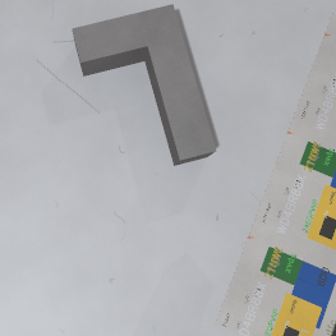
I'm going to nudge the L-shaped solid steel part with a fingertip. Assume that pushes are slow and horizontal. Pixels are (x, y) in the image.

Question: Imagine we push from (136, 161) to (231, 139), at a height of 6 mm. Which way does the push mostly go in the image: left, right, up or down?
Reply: right

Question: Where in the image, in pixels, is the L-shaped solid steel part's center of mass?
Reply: (153, 73)

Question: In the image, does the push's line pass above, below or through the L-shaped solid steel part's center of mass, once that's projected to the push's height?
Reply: Below it

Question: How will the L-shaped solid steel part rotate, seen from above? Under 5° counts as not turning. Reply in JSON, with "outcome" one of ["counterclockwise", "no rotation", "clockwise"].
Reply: {"outcome": "counterclockwise"}
